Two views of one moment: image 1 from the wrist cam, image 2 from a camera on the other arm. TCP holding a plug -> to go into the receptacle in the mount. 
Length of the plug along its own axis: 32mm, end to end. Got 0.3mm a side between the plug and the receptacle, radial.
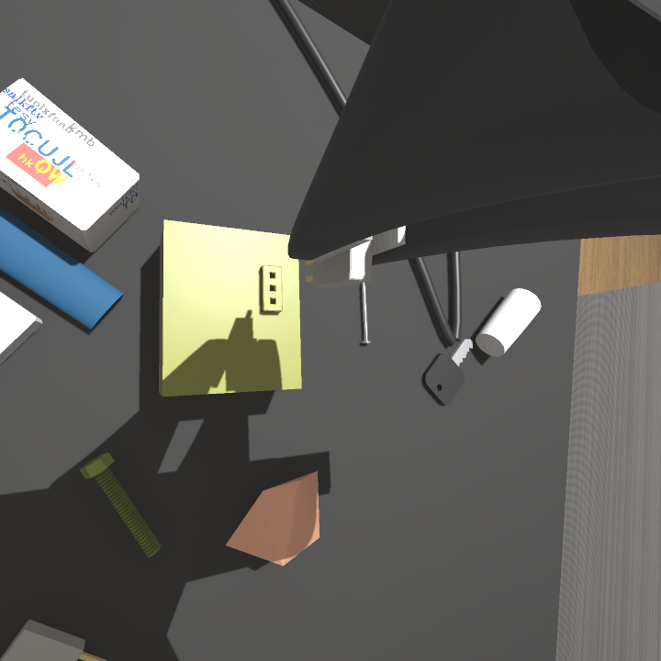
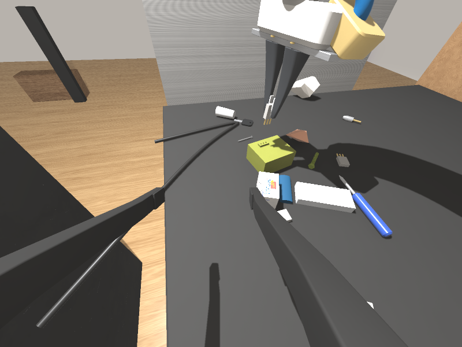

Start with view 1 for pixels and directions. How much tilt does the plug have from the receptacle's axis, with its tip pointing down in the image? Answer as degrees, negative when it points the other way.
-7
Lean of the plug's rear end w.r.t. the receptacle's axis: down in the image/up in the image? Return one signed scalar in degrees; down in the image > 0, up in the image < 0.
7
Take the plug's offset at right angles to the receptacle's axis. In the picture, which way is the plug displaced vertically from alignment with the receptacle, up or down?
Up
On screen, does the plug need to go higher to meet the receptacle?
No
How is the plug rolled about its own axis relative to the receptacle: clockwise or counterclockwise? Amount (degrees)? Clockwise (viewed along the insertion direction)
0°
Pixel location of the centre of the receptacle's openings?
(272, 288)
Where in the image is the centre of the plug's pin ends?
(308, 262)
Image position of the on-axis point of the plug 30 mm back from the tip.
(358, 246)
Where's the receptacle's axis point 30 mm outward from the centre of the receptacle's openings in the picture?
(301, 270)
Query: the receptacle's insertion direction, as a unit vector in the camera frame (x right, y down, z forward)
[-0.43, 0.09, 0.90]
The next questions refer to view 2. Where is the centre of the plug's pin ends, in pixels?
(266, 124)
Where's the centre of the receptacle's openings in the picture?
(263, 143)
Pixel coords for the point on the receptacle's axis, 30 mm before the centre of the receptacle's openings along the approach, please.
(266, 127)
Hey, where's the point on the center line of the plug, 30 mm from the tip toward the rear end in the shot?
(272, 105)
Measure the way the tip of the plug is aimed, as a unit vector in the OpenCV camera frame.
[-0.14, 0.73, 0.67]
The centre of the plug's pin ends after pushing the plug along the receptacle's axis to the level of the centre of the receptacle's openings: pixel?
(263, 143)
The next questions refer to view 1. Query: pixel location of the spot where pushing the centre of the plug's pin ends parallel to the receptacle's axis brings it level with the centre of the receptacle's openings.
(272, 285)
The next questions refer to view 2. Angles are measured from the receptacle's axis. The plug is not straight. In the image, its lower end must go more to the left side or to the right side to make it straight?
right
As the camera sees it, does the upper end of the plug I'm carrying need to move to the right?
No
